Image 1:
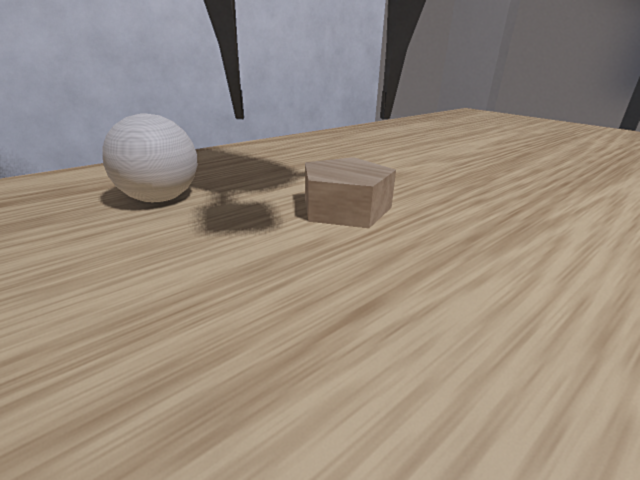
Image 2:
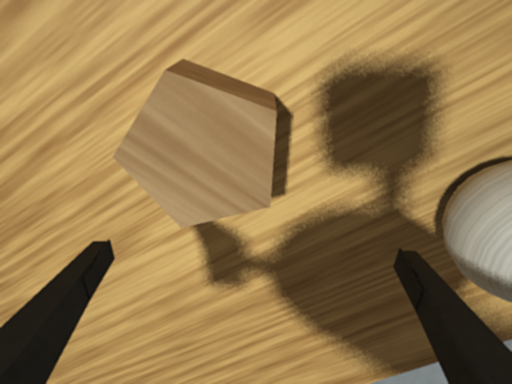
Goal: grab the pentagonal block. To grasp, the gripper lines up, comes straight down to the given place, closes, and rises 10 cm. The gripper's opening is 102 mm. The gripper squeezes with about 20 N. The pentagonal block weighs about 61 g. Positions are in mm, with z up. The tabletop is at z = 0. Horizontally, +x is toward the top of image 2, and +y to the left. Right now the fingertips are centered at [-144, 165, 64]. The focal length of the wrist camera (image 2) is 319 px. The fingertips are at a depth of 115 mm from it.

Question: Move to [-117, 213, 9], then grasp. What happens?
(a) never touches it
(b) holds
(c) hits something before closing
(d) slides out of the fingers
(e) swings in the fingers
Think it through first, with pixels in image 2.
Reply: Open fingertips: [45, 126] and [262, 133]
Their height above the table: 9 mm
Way in: a finger hits the pentagonal block at [263, 159].
Answer: c

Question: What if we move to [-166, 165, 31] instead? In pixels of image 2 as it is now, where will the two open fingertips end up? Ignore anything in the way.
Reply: [150, 241] and [361, 247]

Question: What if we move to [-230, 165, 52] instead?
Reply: [158, 361] and [351, 367]
